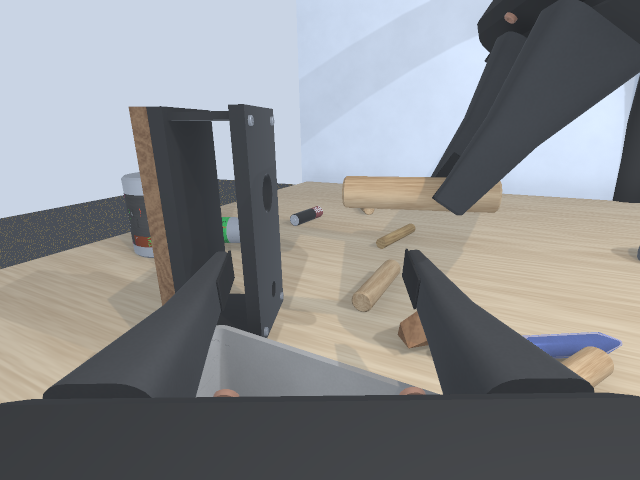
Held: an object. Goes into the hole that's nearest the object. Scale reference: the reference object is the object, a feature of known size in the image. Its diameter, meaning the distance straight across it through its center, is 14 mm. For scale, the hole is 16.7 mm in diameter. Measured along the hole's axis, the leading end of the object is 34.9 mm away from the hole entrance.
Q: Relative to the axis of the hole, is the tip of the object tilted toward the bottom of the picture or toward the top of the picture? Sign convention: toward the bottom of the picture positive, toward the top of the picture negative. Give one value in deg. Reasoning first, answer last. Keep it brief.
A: Tip at (344, 191)
50 mm back along its center line: (463, 194)
If it were straight, that would be at (460, 191)
The difference has a component of 3.1 px toward the bottom of the picture
At about 2.39 px/mm, that's 3.1 / 2.39 = 1.3 mm
Its back end leans asin(1.3 / 50) = 1° that way, so its tip points toward the top of the picture
Answer: -1
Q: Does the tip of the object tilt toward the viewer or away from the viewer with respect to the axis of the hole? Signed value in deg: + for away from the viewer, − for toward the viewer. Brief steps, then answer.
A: Tip at (344, 191)
50 mm back along its center line: (463, 194)
If it were straight, that would be at (460, 191)
The difference has a component of 4.5 px toward the viewer
At about 0.67 px/mm, that's 4.5 / 0.67 = 6.7 mm
Its back end leans asin(6.7 / 50) = 8° that way, so its tip points away from the viewer
Answer: 8
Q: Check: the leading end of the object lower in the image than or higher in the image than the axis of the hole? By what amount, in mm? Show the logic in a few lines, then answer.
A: Tip at (344, 191), hole at (267, 193)
Gap along the axis ≈ 34.9 mm
Pushed straight in, it lands at (267, 191)
Its miss has a component of 1.3 px toward the top of the picture
Scale that way ≈ 2.21 px/mm
Offset = 1.3 / 2.21 = 0.6 mm
Answer: Higher, 0.6 mm
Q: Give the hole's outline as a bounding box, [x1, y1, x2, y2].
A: [263, 174, 271, 211]
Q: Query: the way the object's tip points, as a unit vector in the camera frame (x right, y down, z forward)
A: [-0.97, -0.06, 0.23]
